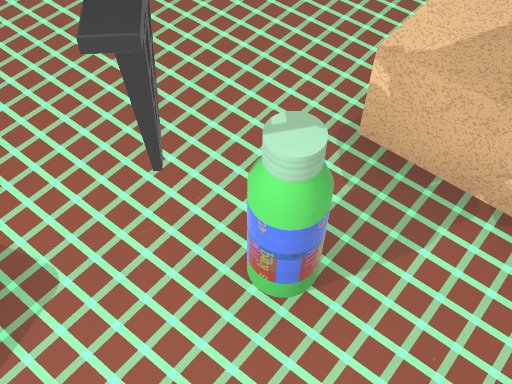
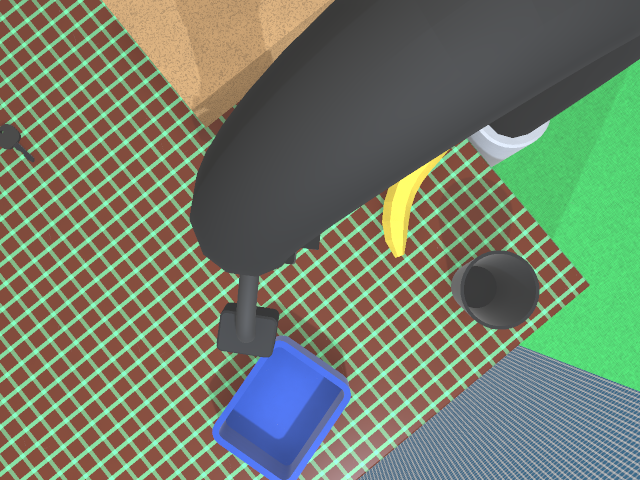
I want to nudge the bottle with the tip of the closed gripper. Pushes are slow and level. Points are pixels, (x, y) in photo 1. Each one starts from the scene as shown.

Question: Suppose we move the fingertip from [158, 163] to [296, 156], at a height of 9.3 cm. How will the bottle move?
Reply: It starts to tip over.

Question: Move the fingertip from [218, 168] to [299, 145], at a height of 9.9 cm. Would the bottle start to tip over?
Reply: Yes
